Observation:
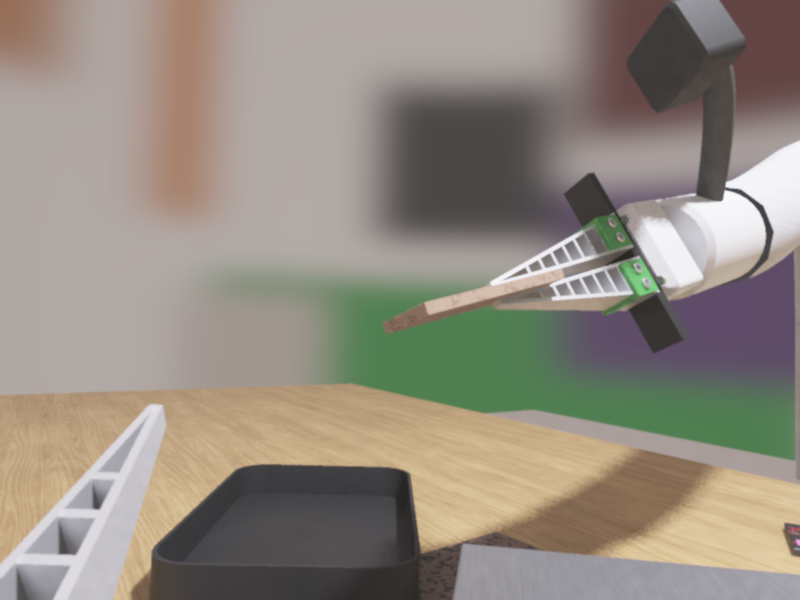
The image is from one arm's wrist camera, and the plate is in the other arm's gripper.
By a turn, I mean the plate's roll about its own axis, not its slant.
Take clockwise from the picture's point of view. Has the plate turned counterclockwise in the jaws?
No

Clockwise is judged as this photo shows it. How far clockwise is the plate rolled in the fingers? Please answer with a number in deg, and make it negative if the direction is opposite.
+9

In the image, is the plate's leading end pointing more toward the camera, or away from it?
Toward
